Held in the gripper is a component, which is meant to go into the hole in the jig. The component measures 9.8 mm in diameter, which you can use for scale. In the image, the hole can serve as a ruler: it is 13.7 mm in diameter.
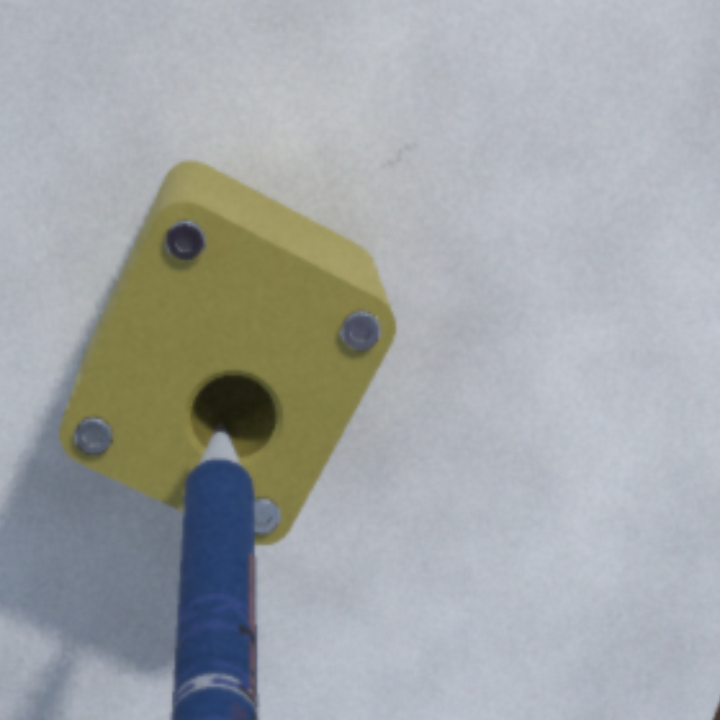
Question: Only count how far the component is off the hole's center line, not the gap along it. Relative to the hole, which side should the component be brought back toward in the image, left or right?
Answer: Right
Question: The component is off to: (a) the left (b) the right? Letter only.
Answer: a
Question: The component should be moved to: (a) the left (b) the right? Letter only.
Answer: b
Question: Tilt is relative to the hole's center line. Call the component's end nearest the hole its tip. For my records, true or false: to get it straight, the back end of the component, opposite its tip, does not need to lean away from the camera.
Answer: True
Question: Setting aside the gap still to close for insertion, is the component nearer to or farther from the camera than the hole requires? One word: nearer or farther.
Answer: nearer
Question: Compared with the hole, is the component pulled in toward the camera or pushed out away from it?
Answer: Pulled in
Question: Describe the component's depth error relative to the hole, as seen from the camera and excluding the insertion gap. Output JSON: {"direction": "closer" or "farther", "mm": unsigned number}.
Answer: {"direction": "closer", "mm": 2}
